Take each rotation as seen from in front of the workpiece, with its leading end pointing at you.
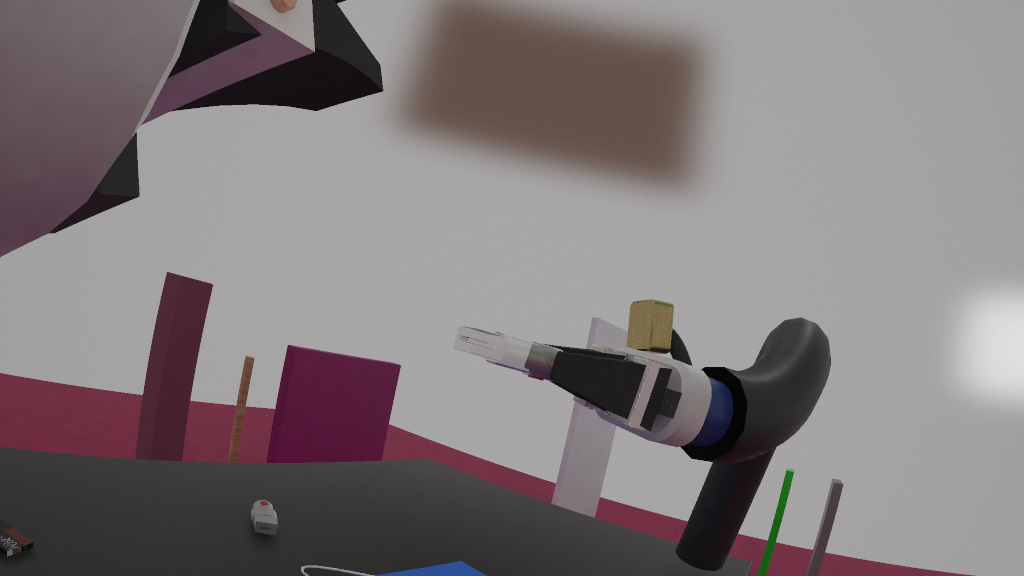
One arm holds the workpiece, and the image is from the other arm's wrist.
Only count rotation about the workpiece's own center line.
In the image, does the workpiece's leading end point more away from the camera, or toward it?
toward
